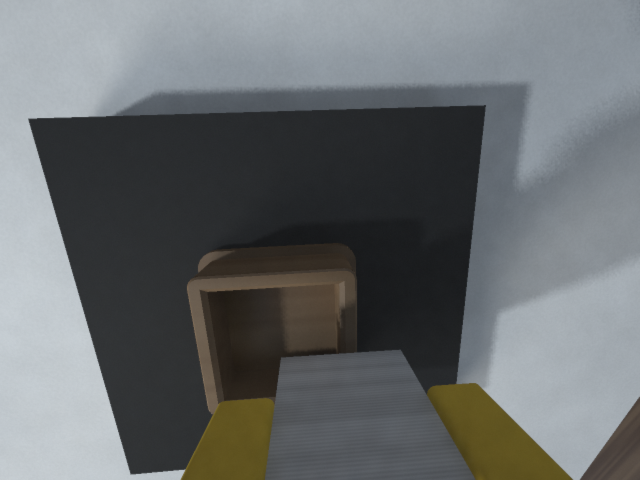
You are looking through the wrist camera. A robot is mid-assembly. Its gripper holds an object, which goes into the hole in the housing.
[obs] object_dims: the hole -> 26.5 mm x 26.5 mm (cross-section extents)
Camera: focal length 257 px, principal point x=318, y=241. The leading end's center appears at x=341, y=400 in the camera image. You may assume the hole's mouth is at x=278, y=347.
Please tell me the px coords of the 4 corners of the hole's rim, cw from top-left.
x=205, y=293, x=339, y=285, x=342, y=394, x=222, y=404
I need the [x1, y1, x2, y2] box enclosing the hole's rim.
[205, 285, 342, 404]
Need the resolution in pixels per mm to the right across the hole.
4.8
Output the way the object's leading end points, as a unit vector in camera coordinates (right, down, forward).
[-0.06, -0.22, 0.97]
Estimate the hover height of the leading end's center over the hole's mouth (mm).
0.4 mm
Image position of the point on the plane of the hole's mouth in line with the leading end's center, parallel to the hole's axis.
x=341, y=398
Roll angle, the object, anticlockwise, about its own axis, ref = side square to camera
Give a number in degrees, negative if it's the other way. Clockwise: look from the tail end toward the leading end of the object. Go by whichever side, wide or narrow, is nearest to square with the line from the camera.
-7
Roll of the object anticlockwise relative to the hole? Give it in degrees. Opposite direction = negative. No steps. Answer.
0
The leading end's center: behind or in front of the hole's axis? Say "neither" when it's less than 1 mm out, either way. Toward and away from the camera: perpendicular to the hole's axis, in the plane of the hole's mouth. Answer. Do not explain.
Behind
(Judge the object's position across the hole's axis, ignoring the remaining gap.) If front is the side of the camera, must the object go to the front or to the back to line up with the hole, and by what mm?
To the front, 14.1 mm.
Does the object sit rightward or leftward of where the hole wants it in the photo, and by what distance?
Rightward, 13.2 mm
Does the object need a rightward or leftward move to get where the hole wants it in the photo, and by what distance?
Leftward, 13.2 mm
